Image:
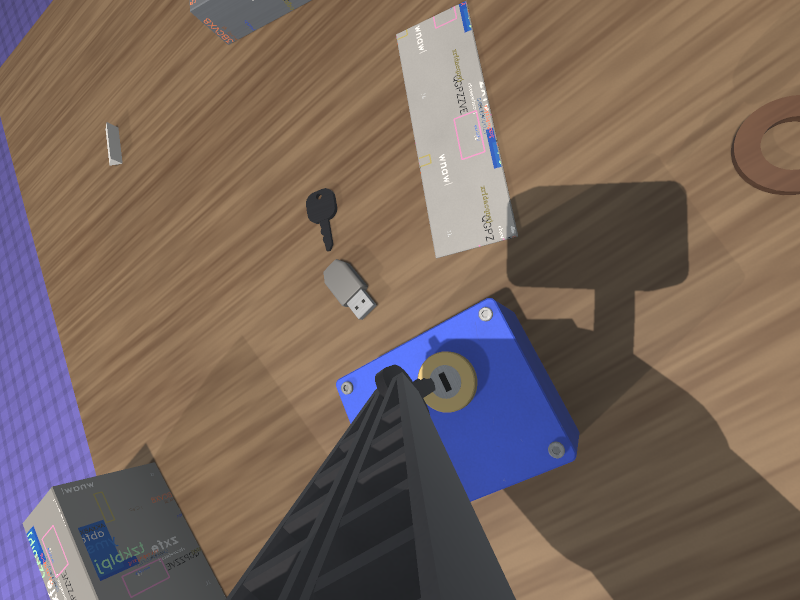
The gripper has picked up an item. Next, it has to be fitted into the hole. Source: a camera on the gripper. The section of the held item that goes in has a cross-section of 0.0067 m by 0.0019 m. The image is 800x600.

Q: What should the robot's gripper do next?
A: Swing the item's rear end 6.4° up in the image, pivoting on its tip. Roll it 6.1° clockwise, as seen from its rear end. Shift the item 1 mm down in the image and 1 mm towards the camera. Then push it straight in.
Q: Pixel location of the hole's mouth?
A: [445, 381]
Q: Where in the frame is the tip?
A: [430, 381]
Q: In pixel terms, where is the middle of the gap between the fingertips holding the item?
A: [396, 390]
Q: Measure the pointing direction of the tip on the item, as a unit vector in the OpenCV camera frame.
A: [0.35, 0.02, 0.94]
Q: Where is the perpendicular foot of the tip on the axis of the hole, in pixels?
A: [433, 383]
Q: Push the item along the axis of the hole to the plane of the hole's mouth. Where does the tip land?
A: [442, 380]
